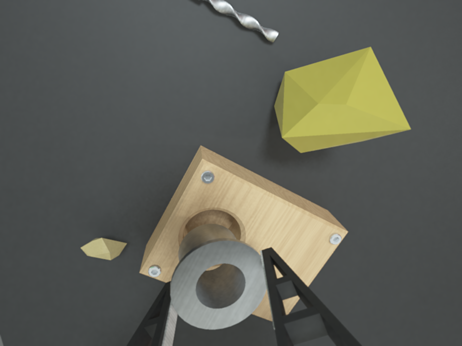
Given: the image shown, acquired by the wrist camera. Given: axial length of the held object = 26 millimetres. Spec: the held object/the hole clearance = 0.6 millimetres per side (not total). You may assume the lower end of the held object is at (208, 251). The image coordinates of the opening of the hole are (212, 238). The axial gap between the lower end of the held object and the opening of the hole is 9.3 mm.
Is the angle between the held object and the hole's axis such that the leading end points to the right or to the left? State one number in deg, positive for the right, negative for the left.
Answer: -7
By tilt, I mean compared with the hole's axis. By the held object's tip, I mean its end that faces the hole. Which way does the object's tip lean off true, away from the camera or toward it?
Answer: Away
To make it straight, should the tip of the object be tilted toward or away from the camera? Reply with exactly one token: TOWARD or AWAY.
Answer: TOWARD
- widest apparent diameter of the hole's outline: 59 px
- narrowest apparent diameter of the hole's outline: 51 px
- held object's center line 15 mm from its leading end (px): (215, 270)
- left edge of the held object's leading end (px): (178, 257)
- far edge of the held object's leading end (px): (211, 277)
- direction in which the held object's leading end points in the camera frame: [-0.24, -0.24, 0.94]
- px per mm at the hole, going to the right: 2.2
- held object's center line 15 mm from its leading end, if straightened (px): (210, 273)
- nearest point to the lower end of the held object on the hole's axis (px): (213, 249)
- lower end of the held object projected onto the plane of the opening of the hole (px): (207, 240)
